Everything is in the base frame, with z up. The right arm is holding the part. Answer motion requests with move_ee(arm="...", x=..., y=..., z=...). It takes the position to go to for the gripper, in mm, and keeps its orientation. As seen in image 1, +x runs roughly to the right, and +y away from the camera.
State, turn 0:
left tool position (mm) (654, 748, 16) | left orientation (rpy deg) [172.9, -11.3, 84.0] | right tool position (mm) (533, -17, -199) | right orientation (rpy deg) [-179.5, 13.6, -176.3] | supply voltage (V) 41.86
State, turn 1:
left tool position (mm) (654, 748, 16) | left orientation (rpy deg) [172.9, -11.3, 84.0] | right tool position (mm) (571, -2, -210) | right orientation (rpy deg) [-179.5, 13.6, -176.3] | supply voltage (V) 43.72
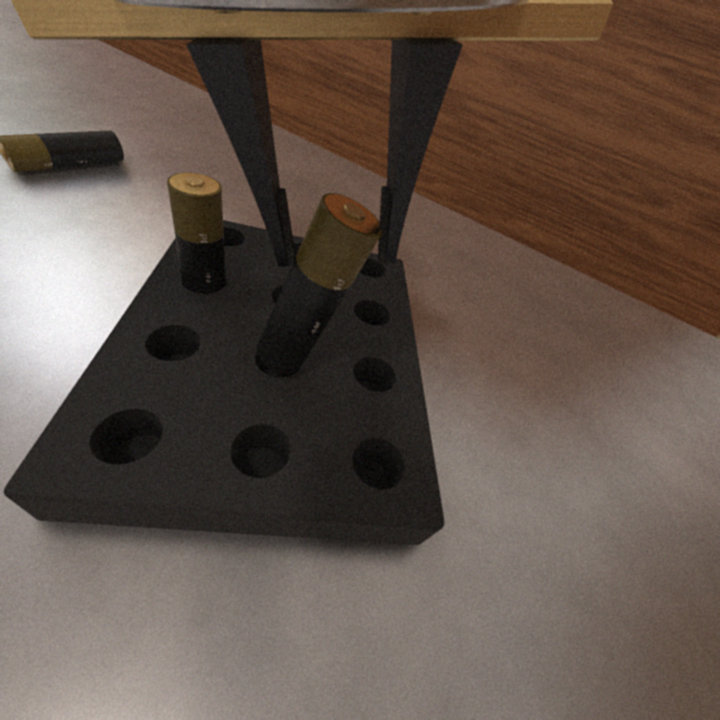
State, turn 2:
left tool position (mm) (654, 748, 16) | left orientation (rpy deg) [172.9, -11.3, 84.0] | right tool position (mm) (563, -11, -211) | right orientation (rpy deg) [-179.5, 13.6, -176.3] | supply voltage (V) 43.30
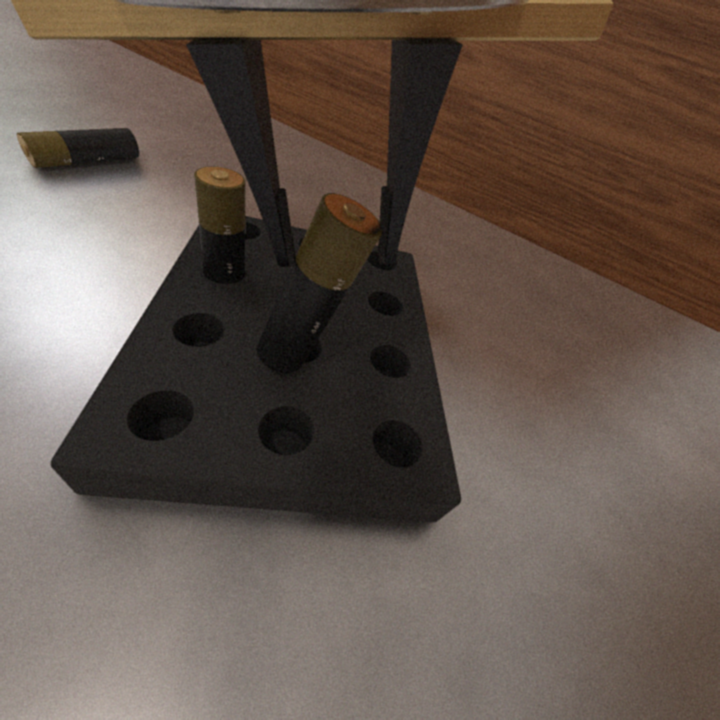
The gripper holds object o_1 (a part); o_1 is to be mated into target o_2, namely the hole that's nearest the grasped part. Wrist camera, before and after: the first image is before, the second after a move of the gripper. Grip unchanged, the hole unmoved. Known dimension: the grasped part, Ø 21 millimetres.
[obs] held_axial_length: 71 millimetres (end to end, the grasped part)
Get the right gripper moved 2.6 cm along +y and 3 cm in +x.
move_ee(arm="right", x=593, y=15, z=-211)
